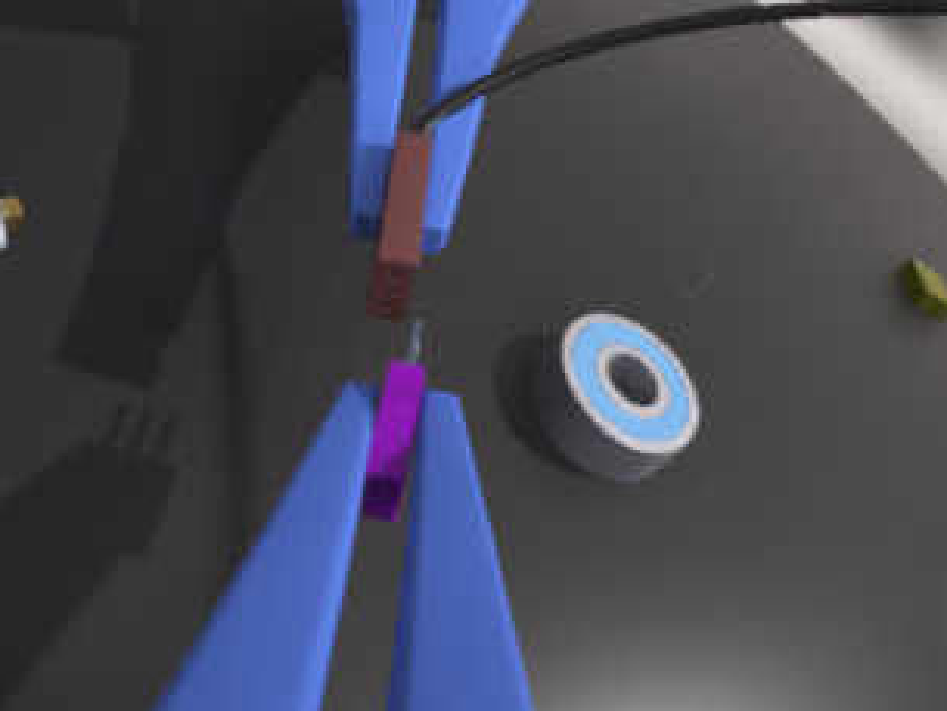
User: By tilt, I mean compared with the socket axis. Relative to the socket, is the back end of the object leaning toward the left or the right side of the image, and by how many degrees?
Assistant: Toward the left side, 4 degrees
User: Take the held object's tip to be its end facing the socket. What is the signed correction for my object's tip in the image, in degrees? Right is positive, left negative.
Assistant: -4°
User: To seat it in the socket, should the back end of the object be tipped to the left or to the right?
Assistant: right
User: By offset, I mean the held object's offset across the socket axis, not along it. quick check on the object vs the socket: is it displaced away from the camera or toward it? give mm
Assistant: away from the camera, 5 mm
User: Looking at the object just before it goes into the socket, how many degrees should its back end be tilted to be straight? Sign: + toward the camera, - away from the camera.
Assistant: -4°
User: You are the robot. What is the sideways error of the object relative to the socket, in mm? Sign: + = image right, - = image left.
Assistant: +5 mm
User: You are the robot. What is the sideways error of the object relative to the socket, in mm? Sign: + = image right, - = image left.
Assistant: +5 mm
